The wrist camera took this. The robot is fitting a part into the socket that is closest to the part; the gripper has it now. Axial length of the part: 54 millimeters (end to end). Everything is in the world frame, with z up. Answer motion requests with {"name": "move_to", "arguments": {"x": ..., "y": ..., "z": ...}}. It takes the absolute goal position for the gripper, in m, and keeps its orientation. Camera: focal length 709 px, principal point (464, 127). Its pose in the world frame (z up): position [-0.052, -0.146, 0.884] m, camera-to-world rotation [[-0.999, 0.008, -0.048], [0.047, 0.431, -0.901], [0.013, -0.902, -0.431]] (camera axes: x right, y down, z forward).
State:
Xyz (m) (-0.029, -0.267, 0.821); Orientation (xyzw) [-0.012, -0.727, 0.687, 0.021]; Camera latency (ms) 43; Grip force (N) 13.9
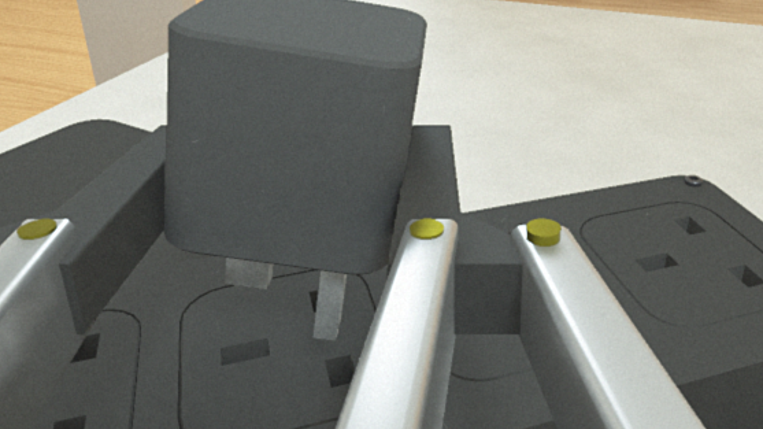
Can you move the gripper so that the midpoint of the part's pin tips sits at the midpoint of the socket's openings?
{"name": "move_to", "arguments": {"x": -0.027, "y": -0.266, "z": 0.808}}
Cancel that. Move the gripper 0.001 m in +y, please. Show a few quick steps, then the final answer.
Now at (-0.029, -0.267, 0.821)
Move by (0.000, 0.001, 0.000)
x: -0.029 + 0.000 = -0.029
y: -0.267 + 0.001 = -0.266
z: 0.821 + 0.000 = 0.821
Answer: {"name": "move_to", "arguments": {"x": -0.029, "y": -0.266, "z": 0.821}}
